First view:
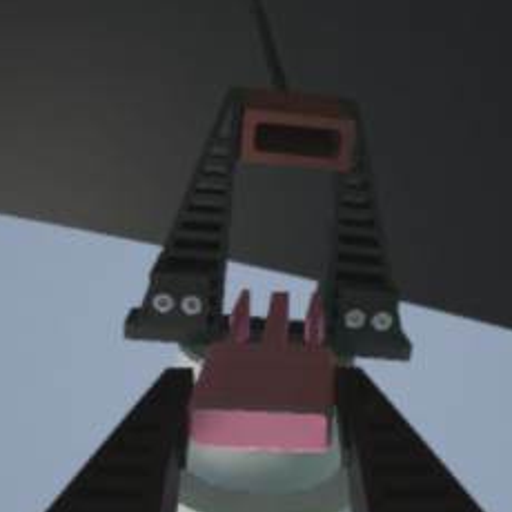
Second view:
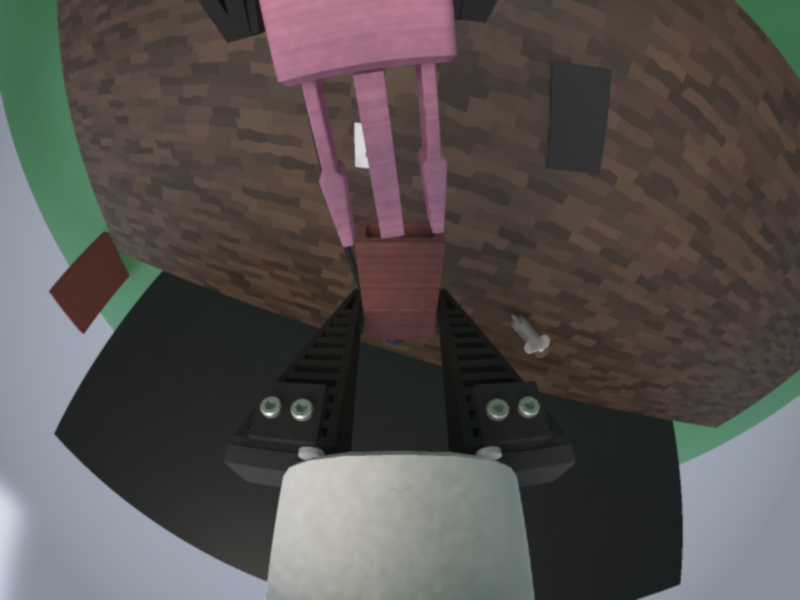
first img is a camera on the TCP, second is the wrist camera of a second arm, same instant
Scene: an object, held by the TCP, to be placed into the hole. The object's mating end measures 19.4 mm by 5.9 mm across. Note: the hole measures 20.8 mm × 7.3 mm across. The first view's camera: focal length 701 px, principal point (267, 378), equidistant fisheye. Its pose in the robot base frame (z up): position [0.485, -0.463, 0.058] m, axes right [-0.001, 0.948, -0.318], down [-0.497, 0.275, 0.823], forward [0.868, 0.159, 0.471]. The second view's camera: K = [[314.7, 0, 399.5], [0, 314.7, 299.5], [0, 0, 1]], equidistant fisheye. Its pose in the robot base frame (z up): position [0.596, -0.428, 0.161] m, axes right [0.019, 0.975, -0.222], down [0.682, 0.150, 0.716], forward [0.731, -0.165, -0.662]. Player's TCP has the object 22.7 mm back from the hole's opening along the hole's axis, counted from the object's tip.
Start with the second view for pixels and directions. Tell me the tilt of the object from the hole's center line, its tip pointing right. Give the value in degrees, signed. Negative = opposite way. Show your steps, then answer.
Tip at (391, 229)
30 mm back along its center line: (365, 52)
If it were straight, that would be at (389, 50)
The difference has a component of 24.2 px left
At about 7.57 px/mm, that's 24.2 / 7.57 = 3.2 mm
Its tail end leans asin(3.2 / 30) = 6° that way, so its tip points right
Final answer: 6
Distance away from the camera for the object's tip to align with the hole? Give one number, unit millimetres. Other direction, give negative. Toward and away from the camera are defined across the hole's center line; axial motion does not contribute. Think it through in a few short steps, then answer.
Tip at (391, 229), hole at (400, 230)
Gap along the axis ≈ 22.7 mm
Pushed straight in, it lands at (393, 313)
Its miss has a component of 81.1 px closer to the camera
Scale that way ≈ 2.5 px/mm
Offset = 81.1 / 2.5 = 32.4 mm
Final answer: 32.4
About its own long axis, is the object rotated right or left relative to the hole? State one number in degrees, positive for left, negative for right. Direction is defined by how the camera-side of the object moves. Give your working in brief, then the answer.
Across its tip, its midline runs from (343, 237) to (440, 222)
Matched to the hole, that would run from (343, 234) to (441, 225)
So it's rolled about 6° right
Final answer: -6
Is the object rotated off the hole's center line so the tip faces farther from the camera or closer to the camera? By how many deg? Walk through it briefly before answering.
If it were straight, the object would be seen about 56° from end-on
It's seen about 56° from end-on
Its tail end leans 56 - 56 = 0°
Final answer: 0 degrees
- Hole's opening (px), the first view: (298, 140)
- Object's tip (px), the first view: (280, 303)
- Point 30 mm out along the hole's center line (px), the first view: (307, 169)
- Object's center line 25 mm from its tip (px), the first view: (271, 355)
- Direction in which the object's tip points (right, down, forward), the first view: [0.09, -0.49, 0.87]
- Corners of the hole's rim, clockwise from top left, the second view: (366, 224), (433, 224), (435, 237), (364, 237)
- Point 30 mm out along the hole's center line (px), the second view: (400, 134)
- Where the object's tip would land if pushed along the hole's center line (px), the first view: (277, 266)
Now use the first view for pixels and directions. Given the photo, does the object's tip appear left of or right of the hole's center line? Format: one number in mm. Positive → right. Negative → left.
-10.0
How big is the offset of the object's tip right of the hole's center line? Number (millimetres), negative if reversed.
-10.0
